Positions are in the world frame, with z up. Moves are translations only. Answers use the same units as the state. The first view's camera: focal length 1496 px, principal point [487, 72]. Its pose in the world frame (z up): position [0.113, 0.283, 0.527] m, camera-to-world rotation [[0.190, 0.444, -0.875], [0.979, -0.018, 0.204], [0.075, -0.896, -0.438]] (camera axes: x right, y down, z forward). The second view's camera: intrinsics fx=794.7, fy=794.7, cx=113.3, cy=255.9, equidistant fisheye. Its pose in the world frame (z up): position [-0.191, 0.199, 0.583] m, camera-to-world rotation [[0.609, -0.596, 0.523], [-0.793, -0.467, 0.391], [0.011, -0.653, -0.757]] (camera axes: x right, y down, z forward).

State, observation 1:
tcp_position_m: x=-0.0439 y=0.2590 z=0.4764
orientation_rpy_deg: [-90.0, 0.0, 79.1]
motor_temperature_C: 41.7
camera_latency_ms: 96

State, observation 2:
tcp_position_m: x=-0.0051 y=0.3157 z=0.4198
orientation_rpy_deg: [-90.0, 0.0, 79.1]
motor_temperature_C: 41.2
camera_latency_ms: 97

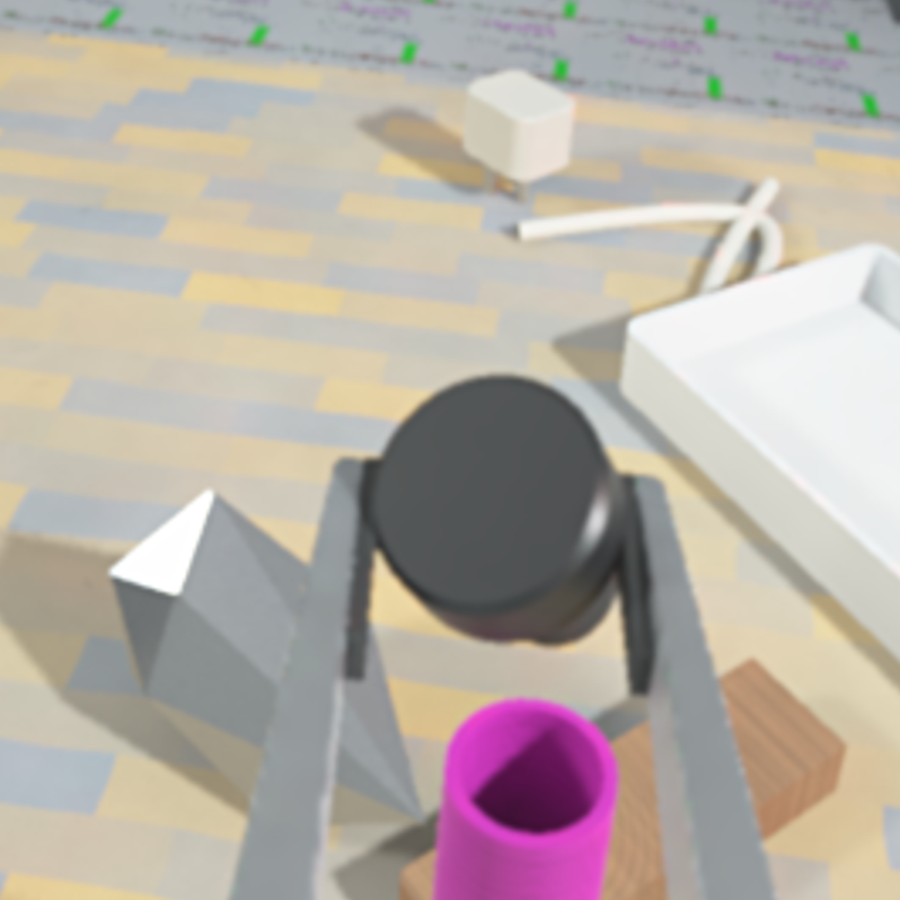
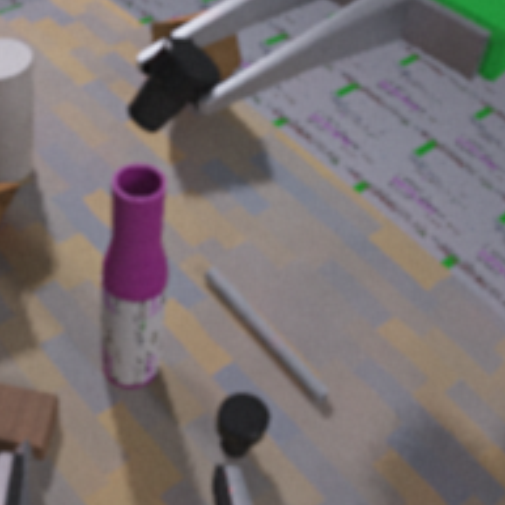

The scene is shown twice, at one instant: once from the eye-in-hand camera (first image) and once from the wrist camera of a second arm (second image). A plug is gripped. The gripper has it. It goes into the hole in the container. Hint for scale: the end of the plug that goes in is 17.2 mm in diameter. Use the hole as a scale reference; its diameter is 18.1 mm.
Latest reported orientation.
[-90.0, 0.0, 79.1]

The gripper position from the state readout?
x=-0.0051 y=0.3157 z=0.4198

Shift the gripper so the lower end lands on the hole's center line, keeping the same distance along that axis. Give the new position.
x=-0.0054 y=0.3158 z=0.4198

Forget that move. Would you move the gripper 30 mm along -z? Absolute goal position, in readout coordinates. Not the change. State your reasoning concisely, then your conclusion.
Now at x=-0.0051 y=0.3157 z=0.4198
Move by x=0.0000 y=0.0000 z=-0.0300
x: -0.0051 + 0.0000 = -0.0051
y: 0.3157 + 0.0000 = 0.3157
z: 0.4198 - 0.0300 = 0.3898
So: x=-0.0051 y=0.3157 z=0.3898
